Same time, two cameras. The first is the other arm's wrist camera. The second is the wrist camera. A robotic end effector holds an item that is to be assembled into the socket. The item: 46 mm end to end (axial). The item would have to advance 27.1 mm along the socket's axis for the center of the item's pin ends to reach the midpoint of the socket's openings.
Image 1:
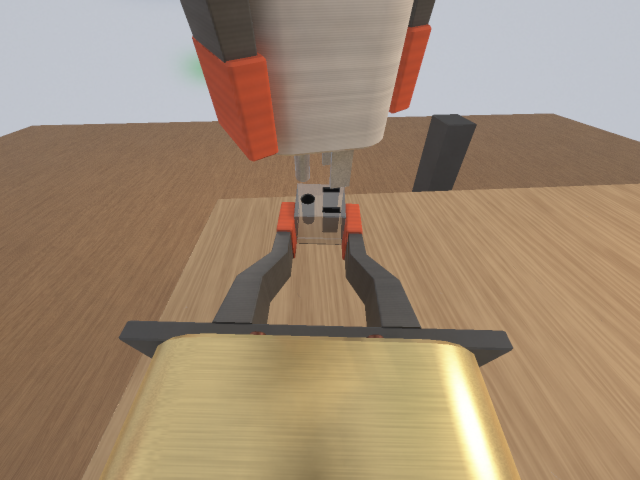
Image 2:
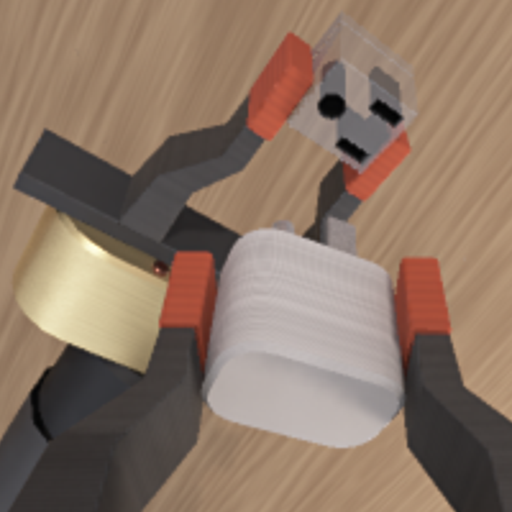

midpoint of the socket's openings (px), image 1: [320, 199]
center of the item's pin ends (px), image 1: [320, 176]
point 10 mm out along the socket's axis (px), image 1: [320, 183]
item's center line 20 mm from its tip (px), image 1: [320, 117]
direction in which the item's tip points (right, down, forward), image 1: [-0.01, 0.62, 0.79]
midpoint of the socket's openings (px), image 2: [351, 120]
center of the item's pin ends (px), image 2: [307, 235]
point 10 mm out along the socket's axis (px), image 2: [351, 145]
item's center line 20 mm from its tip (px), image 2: [306, 298]
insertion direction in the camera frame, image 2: [0.05, -0.77, 0.63]
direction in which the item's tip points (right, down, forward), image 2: [0.02, -0.73, 0.68]
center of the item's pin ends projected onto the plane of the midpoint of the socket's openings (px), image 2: [312, 162]
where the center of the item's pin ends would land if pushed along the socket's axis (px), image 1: [318, 225]
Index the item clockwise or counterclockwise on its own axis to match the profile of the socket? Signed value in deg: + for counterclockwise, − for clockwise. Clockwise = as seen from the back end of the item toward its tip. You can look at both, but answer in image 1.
-12
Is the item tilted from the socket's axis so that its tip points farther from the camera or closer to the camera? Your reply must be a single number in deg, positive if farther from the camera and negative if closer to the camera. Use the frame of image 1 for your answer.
-4
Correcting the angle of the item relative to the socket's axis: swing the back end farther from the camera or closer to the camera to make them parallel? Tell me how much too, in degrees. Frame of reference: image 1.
4° closer
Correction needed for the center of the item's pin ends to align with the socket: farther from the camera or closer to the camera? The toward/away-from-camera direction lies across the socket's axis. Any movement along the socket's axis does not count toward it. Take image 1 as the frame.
farther
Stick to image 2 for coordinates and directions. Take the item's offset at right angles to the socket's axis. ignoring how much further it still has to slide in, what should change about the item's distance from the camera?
make it closer
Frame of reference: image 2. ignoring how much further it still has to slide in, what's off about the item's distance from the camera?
it's too far
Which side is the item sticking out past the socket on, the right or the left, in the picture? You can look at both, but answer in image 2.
left
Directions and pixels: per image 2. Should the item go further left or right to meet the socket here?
right
